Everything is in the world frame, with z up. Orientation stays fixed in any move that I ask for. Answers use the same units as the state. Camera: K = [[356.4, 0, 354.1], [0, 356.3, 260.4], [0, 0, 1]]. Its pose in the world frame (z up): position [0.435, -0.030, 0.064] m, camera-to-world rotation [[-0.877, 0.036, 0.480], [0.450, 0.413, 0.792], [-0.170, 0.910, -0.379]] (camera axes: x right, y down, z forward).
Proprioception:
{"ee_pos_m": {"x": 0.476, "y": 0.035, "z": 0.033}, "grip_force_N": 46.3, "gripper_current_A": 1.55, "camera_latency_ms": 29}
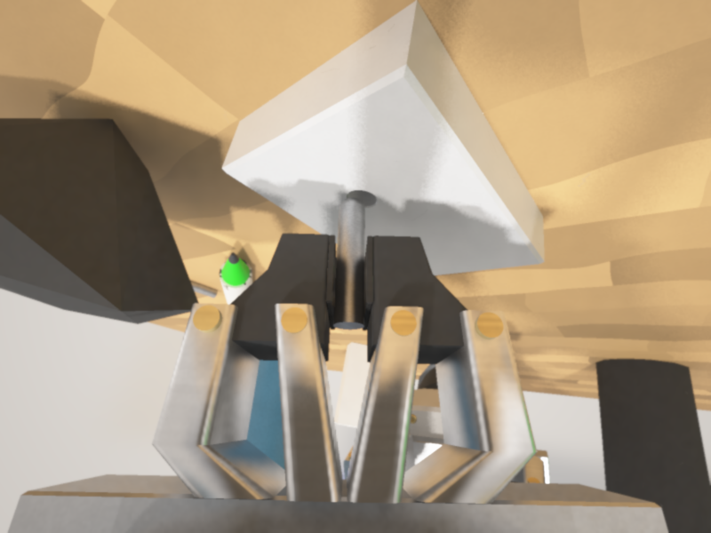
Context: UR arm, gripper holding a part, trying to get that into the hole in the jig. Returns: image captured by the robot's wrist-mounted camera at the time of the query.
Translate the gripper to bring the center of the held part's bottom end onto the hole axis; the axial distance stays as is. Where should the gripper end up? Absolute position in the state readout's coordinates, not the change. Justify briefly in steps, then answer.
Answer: Now at {"x": 0.476, "y": 0.035, "z": 0.033}
Move by {"x": -0.002, "y": 0.001, "z": 0.000}
x: 0.476 - 0.002 = 0.474
y: 0.035 + 0.001 = 0.036
z: 0.033 + 0.000 = 0.033
=> {"x": 0.474, "y": 0.036, "z": 0.033}
